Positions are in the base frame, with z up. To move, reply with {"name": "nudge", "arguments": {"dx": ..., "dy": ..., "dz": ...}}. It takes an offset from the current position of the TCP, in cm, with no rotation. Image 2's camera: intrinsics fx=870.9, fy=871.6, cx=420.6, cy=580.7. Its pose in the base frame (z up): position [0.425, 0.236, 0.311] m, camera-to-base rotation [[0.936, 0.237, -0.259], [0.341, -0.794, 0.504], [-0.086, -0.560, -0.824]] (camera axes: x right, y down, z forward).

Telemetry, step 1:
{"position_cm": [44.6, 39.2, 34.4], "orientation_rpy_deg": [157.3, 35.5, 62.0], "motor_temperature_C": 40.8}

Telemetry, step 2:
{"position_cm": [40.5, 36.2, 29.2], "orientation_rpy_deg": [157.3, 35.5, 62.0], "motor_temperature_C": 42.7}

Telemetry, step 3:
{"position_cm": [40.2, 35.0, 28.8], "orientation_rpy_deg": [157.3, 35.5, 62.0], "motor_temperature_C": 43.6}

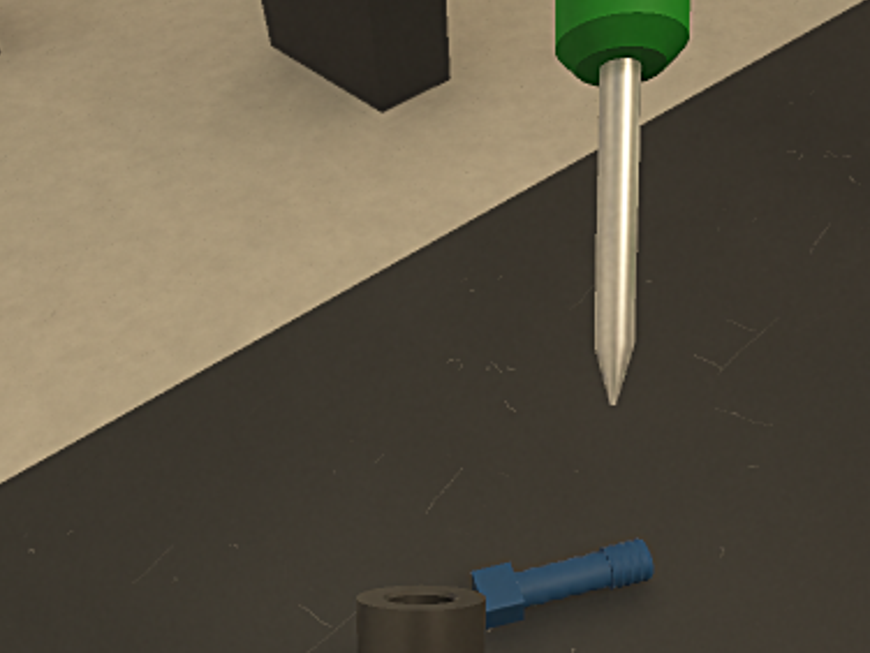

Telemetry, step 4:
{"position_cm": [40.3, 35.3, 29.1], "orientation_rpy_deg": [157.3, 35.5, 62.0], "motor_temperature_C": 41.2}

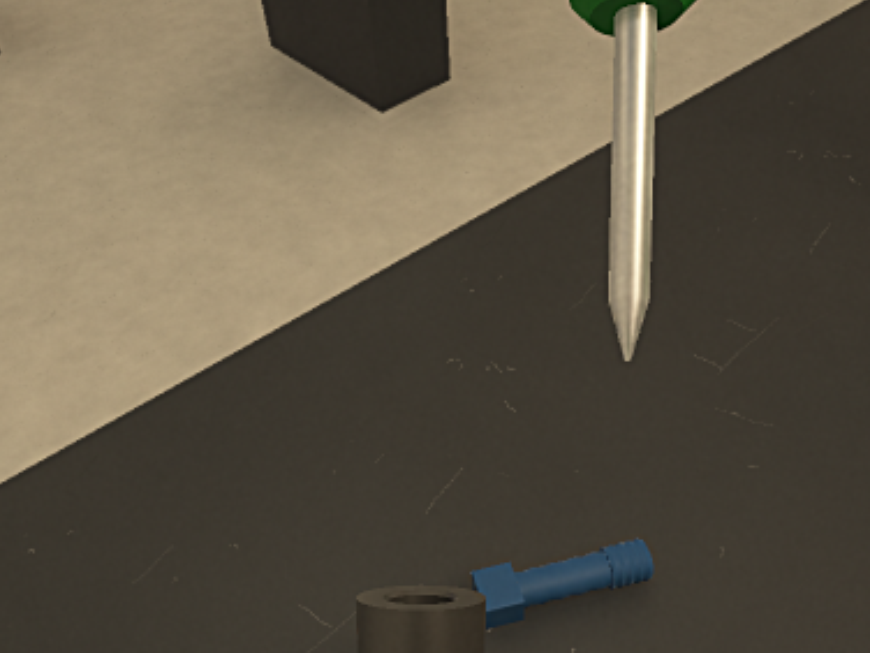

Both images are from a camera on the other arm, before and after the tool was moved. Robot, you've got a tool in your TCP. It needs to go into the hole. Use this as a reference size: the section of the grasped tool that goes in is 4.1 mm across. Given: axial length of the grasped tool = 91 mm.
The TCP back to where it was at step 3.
{"name": "nudge", "arguments": {"dx": -0.1, "dy": -0.3, "dz": -0.3}}
